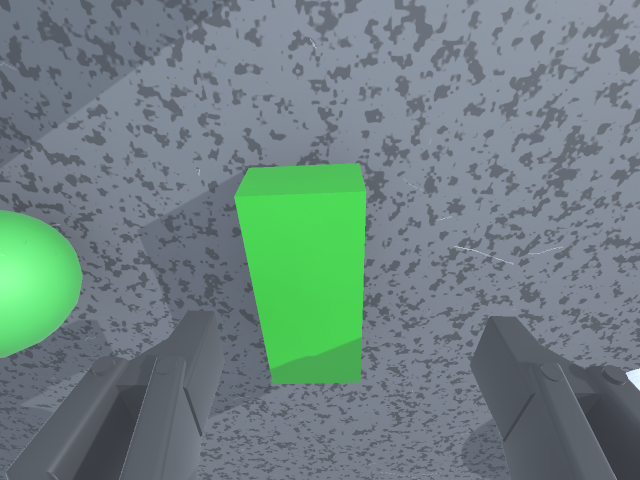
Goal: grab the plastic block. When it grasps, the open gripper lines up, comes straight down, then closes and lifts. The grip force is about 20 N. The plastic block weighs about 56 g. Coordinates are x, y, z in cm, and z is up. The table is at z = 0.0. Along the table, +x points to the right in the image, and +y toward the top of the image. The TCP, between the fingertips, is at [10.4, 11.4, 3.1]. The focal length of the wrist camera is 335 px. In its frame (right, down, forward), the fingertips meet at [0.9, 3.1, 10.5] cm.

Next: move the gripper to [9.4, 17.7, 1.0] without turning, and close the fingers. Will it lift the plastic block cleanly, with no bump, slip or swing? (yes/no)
no

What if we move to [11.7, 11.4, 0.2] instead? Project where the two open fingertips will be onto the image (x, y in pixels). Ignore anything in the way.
[273, 277] and [483, 281]

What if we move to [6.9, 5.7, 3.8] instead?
[150, 448] and [359, 452]
